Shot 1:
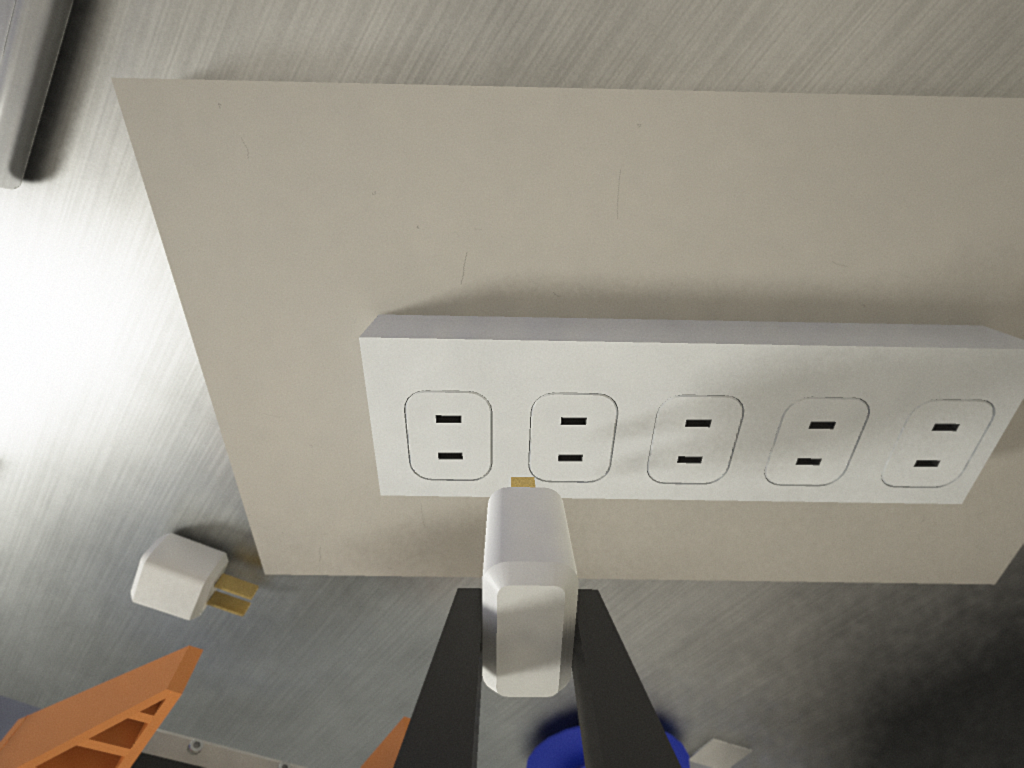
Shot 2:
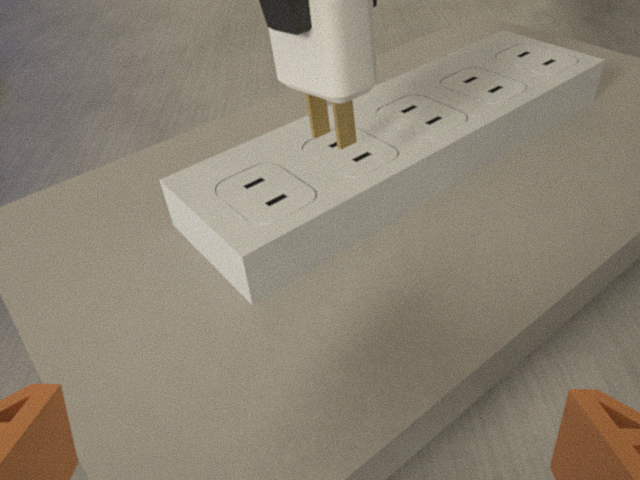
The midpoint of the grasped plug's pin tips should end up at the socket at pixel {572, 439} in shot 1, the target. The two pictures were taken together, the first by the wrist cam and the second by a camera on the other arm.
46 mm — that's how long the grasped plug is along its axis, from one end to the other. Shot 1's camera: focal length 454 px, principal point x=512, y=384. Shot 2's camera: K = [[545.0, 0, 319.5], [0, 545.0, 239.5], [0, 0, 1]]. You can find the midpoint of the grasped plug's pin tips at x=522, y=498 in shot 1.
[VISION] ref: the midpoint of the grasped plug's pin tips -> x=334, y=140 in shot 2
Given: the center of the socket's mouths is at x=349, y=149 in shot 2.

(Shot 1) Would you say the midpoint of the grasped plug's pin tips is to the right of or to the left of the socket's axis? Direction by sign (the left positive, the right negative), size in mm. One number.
16
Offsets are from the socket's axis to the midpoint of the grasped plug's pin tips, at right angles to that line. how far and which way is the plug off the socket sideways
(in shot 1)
16 mm left
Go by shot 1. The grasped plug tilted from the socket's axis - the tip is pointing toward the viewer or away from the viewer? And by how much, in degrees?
7° away
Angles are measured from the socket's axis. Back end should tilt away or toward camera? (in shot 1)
away
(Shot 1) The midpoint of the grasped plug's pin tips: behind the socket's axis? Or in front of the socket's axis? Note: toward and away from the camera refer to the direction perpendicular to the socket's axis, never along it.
behind
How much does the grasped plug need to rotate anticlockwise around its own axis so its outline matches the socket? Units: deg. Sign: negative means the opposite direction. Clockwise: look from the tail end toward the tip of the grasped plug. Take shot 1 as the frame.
0
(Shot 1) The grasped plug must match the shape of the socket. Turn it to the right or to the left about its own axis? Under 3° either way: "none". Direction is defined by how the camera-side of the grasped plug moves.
none
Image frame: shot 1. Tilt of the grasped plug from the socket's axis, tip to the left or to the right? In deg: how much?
1° left
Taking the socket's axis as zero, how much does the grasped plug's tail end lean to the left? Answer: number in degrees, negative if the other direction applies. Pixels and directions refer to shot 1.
-1
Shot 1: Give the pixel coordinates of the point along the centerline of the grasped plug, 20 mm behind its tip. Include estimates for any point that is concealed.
x=524, y=548
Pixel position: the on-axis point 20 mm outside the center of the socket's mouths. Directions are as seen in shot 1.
x=581, y=483
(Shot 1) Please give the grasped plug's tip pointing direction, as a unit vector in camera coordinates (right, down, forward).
[-0.01, -0.33, 0.94]
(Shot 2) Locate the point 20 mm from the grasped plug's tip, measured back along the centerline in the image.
x=325, y=76
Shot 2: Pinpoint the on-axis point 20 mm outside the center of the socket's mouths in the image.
x=347, y=96
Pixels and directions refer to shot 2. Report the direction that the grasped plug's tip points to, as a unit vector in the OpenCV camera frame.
[0.13, 0.81, 0.57]
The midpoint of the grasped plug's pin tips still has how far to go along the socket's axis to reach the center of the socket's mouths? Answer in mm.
14 mm
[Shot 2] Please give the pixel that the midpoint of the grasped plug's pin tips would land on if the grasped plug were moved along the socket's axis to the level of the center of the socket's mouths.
x=336, y=178
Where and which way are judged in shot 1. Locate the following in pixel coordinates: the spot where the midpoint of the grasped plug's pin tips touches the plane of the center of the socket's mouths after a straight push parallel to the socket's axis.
x=521, y=467
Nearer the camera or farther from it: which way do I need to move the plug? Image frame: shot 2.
Farther from it.
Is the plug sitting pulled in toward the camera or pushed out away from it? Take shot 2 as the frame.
Pulled in toward the camera, 17 mm.
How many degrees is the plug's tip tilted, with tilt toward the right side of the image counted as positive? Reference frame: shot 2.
4°
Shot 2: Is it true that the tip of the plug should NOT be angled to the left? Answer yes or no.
no
